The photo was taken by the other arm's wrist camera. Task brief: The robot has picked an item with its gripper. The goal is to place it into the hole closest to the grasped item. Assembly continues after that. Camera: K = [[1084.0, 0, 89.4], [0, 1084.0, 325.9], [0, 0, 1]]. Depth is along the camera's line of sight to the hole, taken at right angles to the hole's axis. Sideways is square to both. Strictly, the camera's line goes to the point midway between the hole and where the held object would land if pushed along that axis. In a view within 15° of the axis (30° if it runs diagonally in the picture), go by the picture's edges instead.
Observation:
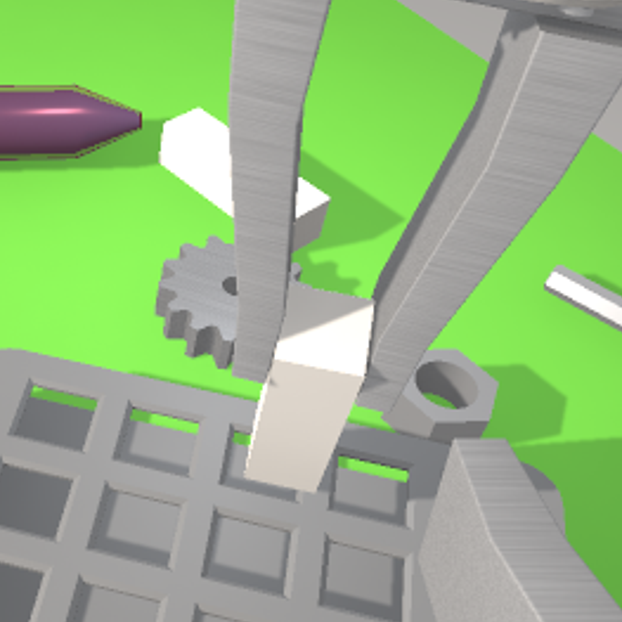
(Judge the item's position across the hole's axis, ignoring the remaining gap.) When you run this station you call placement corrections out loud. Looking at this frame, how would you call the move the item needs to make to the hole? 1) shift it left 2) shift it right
1
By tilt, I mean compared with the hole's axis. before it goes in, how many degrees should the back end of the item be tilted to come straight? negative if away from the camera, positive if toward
-16°
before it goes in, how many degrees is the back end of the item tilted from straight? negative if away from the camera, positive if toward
+16°
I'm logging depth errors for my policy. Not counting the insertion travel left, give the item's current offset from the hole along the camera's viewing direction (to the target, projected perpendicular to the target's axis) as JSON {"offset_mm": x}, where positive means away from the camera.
{"offset_mm": -4.4}
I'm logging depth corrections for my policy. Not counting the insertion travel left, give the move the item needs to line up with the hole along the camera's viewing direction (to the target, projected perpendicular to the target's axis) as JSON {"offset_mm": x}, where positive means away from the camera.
{"offset_mm": 4.4}
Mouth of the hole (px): [265, 461]
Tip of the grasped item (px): [284, 453]
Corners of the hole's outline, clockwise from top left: [235, 427], [303, 443], [296, 498], [225, 481]
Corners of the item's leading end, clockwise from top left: [255, 414], [324, 429], [314, 493], [243, 478]
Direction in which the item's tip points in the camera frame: [0.03, 0.48, 0.88]
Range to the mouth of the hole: 26.6 cm
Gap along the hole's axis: 10.5 mm
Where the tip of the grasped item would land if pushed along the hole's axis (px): [276, 480]
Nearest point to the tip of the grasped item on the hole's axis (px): [273, 434]
